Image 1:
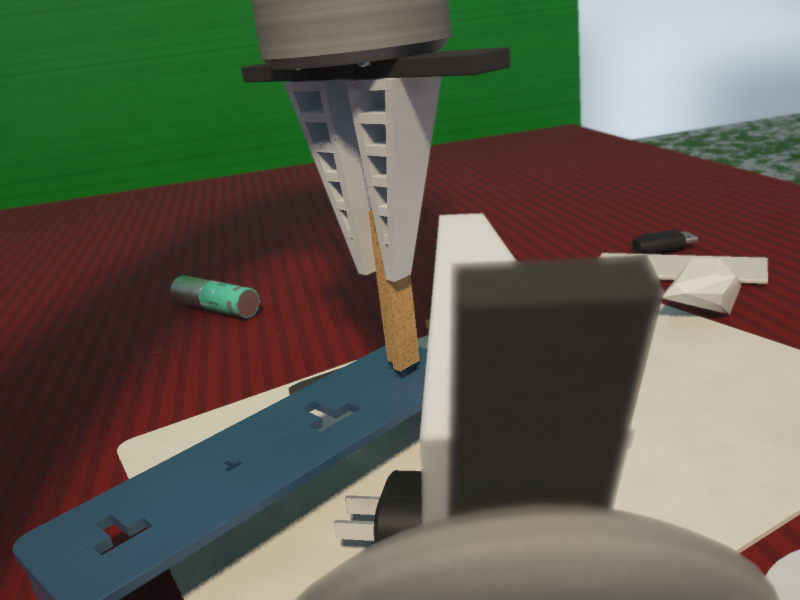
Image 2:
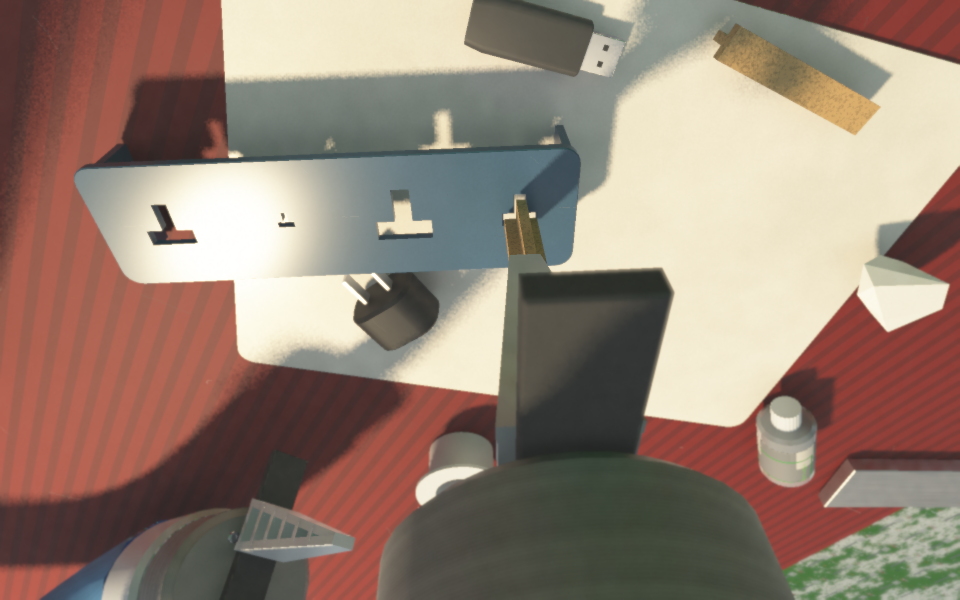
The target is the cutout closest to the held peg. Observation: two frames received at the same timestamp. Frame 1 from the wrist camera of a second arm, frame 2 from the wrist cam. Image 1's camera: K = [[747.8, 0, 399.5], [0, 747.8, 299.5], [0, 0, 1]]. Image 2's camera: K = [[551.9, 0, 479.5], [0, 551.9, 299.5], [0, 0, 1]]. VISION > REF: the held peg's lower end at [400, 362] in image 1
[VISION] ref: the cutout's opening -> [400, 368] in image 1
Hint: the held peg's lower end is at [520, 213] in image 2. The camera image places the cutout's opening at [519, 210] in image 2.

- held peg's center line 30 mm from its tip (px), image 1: [391, 293]
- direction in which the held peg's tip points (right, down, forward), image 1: [0.11, 0.93, 0.36]
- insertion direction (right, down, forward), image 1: [0.11, 0.93, 0.36]
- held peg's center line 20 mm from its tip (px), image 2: [526, 245]
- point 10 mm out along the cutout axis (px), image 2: [522, 224]
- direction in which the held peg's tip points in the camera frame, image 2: [-0.03, -0.63, 0.78]
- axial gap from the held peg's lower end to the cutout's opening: 2.8 mm
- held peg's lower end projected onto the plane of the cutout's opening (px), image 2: [520, 209]
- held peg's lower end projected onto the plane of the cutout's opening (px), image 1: [400, 368]
